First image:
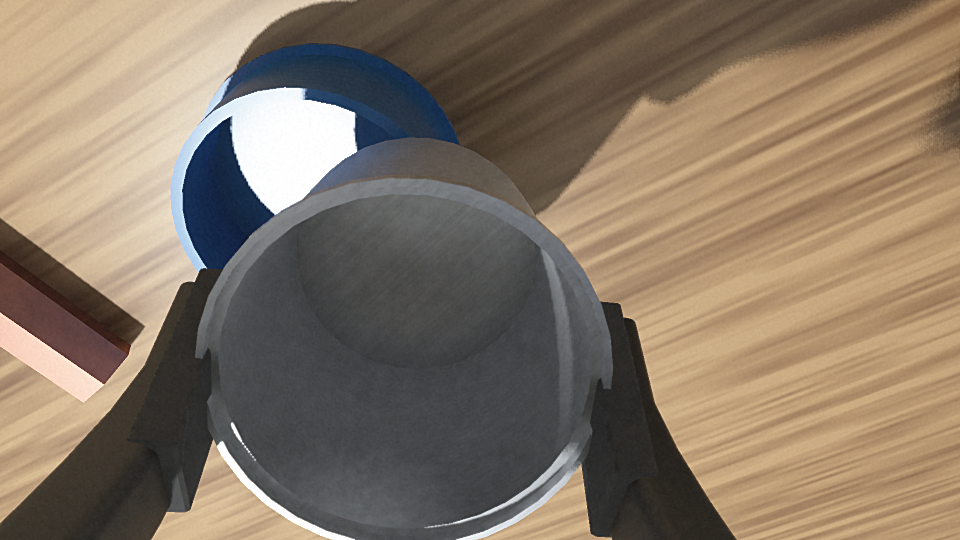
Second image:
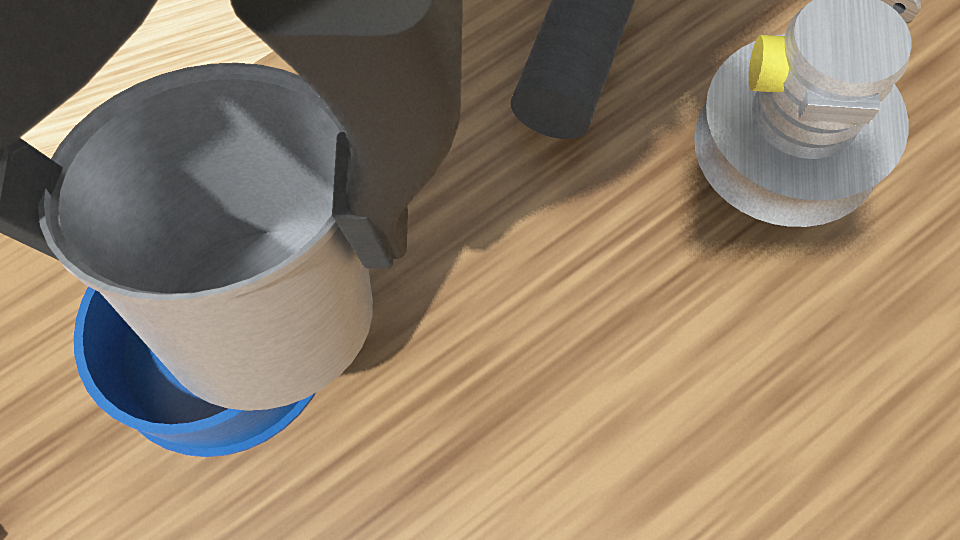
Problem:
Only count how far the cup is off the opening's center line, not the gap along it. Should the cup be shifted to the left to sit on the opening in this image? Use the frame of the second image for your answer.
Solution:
Yes
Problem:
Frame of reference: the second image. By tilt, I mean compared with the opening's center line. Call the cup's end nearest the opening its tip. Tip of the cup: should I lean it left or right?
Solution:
Right.
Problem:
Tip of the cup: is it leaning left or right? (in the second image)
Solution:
Left.
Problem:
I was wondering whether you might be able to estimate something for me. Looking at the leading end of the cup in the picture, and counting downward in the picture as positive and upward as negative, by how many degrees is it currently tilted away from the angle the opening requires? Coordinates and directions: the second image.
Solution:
+13°
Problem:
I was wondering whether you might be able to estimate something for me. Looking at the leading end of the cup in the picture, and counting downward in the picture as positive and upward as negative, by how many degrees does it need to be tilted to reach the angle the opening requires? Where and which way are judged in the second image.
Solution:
-13°
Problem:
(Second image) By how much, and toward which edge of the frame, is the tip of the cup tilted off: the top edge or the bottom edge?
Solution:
13° toward the bottom edge
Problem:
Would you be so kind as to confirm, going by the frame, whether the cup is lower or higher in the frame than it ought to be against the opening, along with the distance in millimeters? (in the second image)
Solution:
Lower, 1.8 mm
